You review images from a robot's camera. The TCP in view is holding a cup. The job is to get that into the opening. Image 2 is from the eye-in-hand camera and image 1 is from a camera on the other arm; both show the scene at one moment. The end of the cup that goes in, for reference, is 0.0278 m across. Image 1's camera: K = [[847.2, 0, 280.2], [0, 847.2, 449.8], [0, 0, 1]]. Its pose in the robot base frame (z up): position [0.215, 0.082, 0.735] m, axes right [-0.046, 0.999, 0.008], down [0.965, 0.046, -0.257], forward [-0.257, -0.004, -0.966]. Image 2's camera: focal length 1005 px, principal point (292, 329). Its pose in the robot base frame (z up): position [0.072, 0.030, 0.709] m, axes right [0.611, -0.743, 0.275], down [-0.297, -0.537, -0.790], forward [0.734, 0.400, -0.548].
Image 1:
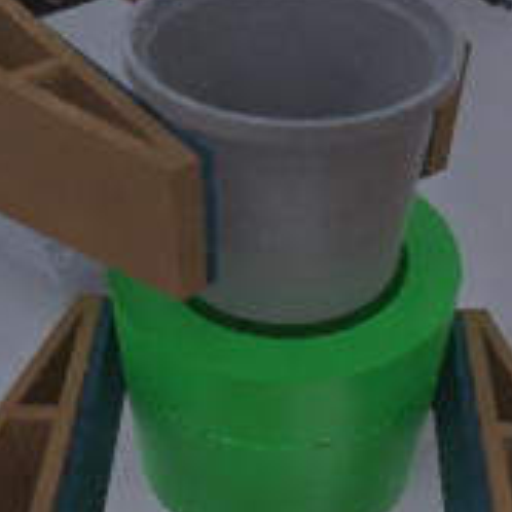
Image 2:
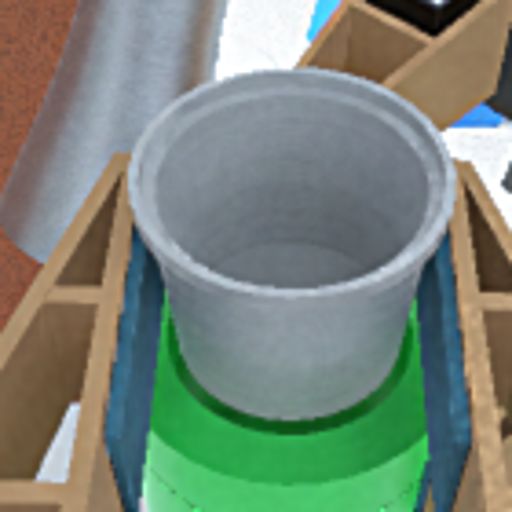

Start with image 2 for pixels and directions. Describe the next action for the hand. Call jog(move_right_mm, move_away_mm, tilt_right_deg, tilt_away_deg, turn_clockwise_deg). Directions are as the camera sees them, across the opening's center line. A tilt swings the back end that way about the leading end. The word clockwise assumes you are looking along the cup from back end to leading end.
jog(0.0, 0.0, 0, 0, 0)
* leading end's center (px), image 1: (285, 245)
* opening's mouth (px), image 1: (284, 251)
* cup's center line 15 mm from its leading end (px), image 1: (289, 134)
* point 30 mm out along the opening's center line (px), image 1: (293, 1)
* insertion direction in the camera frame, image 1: [-0.03, 0.62, 0.79]
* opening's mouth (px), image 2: (290, 329)
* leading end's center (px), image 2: (290, 325)
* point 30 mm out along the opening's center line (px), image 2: (293, 149)
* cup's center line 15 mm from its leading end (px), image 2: (291, 243)
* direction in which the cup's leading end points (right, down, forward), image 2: [-0.01, 0.61, 0.79]
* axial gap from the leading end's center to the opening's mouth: 1.0 mm
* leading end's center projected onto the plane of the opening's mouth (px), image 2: (289, 329)
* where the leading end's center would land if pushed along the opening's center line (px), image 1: (284, 251)
